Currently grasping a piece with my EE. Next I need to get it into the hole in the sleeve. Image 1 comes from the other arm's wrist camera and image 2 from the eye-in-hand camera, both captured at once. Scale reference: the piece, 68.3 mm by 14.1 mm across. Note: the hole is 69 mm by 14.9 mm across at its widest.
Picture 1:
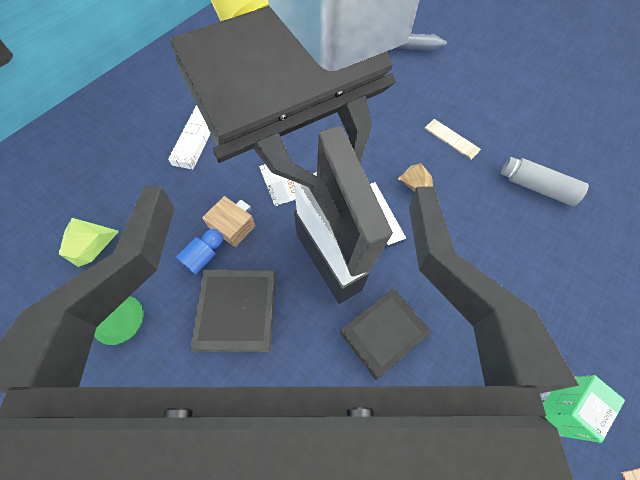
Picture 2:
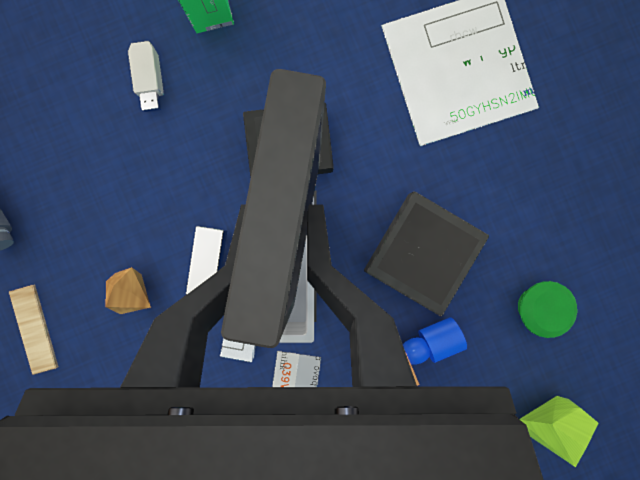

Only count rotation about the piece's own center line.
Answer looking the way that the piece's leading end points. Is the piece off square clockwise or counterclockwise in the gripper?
Clockwise
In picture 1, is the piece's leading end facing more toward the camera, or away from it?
Away
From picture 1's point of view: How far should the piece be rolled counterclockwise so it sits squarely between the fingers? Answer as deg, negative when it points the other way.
+10.0
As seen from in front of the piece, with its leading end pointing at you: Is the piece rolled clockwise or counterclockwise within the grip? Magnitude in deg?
10.0 deg counterclockwise
